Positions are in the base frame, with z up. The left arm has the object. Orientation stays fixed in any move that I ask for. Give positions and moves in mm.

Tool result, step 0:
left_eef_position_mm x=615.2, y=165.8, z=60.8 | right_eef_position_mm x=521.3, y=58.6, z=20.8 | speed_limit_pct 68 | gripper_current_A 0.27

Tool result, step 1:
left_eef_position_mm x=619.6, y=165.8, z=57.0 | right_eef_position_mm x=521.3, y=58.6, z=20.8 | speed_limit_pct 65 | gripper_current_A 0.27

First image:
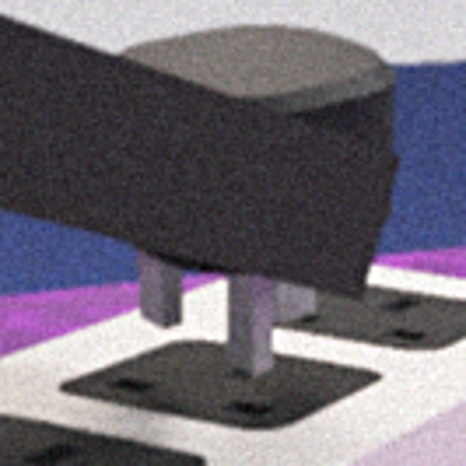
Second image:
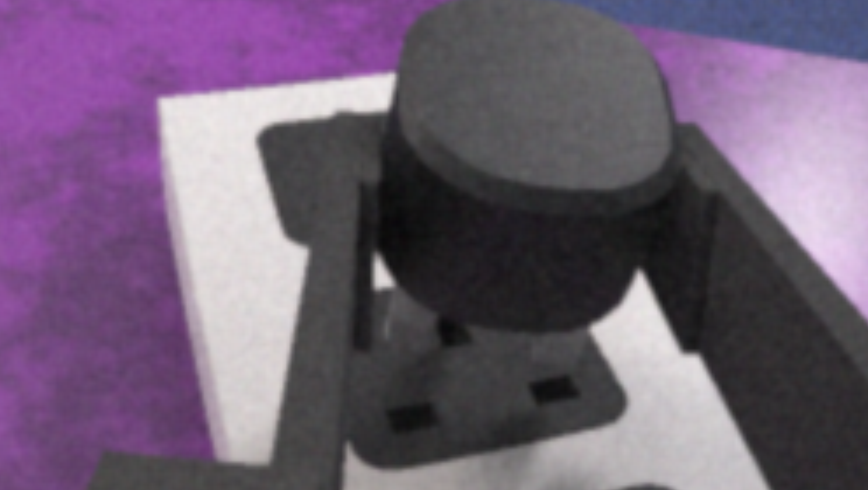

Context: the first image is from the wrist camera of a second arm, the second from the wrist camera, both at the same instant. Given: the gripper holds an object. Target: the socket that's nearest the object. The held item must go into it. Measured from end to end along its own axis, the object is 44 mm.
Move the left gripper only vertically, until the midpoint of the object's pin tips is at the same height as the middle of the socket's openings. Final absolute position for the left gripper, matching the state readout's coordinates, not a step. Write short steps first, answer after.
Now at x=619.6, y=165.8, z=57.0
Move by x=0.0, y=0.0, z=-8.1
x: 619.6 + 0.0 = 619.6
y: 165.8 + 0.0 = 165.8
z: 57.0 - 8.1 = 48.9
Answer: x=619.6, y=165.8, z=48.9
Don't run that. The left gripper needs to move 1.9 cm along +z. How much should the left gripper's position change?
x=0.0, y=0.0, z=19.0
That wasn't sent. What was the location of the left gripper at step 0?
x=615.2, y=165.8, z=60.8
